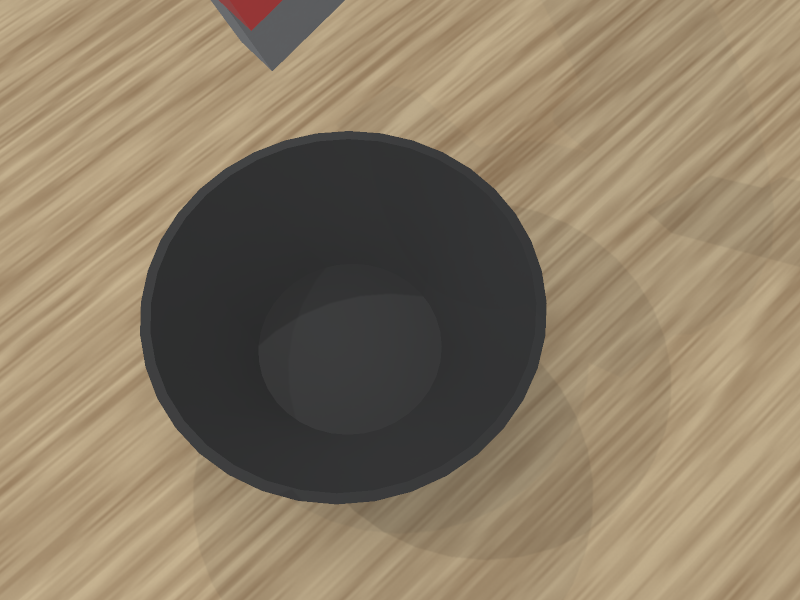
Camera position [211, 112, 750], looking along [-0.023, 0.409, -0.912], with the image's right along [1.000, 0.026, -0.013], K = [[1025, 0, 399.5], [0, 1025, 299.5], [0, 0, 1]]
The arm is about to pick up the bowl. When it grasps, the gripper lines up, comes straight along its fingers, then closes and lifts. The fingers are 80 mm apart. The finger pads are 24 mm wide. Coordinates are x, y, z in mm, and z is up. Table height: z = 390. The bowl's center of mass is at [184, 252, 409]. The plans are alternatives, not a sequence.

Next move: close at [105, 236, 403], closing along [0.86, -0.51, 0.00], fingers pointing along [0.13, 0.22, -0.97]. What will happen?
A finger hits the bowl on the way in.

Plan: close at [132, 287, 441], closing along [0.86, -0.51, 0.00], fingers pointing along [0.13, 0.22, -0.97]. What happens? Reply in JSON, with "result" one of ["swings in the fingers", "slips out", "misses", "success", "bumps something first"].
{"result": "misses"}
